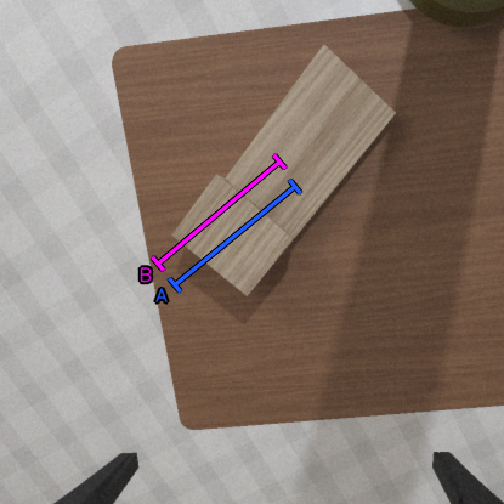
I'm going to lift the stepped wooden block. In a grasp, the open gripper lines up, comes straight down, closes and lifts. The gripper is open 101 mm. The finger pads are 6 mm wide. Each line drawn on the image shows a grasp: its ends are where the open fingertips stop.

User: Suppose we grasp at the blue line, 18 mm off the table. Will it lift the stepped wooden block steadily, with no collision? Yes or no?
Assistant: Yes
